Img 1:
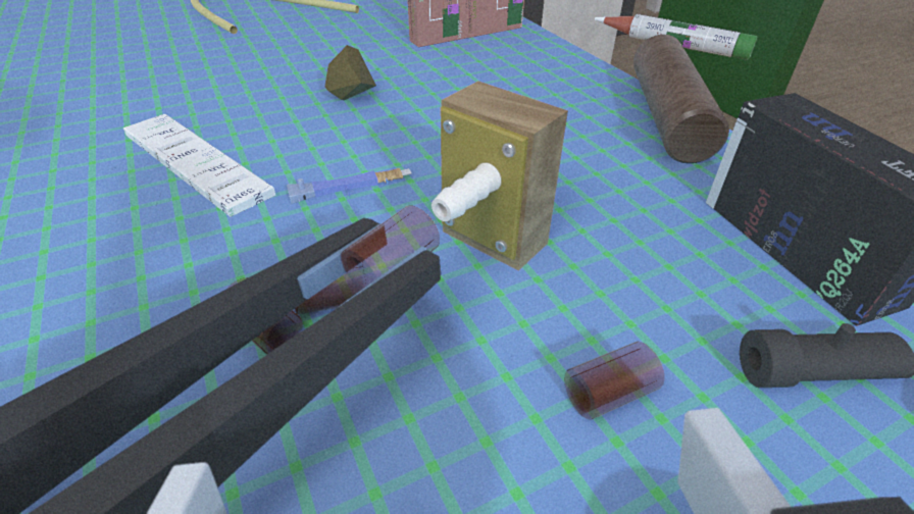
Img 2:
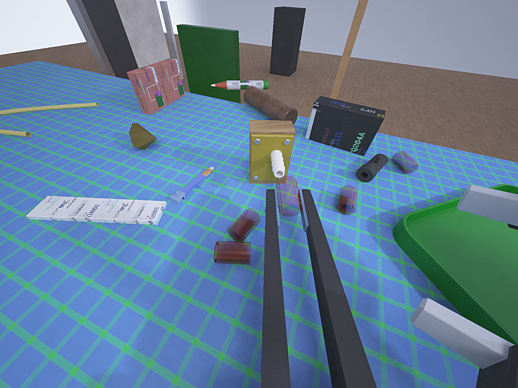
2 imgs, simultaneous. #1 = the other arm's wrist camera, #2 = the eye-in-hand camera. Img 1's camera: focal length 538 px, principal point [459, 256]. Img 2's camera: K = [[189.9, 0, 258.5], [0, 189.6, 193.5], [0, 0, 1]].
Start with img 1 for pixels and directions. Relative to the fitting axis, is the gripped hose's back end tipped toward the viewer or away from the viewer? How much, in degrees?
away, 3 deg

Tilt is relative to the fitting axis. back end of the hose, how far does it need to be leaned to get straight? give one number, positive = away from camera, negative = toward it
-3°

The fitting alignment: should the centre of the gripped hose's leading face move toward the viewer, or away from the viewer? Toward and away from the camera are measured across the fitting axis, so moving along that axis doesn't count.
away
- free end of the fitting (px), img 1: [441, 210]
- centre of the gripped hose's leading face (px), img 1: [421, 227]
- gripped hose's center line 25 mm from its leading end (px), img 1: [363, 270]
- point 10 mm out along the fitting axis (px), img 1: [421, 223]
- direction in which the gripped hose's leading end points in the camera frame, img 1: [0.64, -0.54, 0.55]
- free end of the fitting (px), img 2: [279, 173]
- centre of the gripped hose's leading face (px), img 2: [286, 183]
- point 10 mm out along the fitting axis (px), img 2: [280, 181]
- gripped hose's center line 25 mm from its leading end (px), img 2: [290, 208]
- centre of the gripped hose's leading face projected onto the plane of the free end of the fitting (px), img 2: [284, 171]
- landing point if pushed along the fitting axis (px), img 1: [449, 207]
